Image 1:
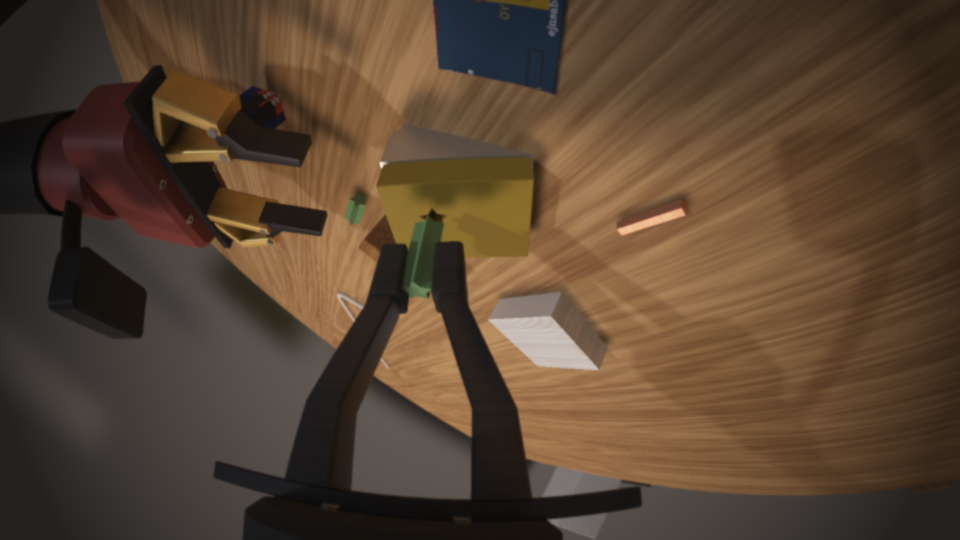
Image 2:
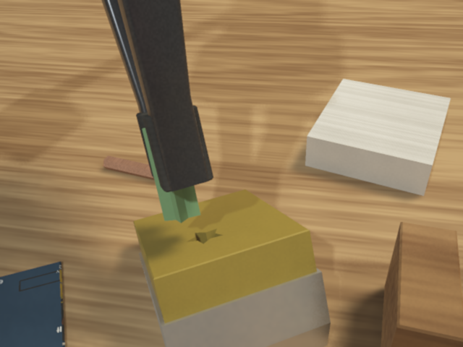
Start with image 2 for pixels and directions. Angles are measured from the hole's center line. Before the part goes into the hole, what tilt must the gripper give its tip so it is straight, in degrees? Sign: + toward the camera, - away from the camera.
+4°
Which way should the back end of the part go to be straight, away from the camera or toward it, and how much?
Away from the camera, 4 degrees.
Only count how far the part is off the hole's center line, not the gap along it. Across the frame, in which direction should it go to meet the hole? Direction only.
right
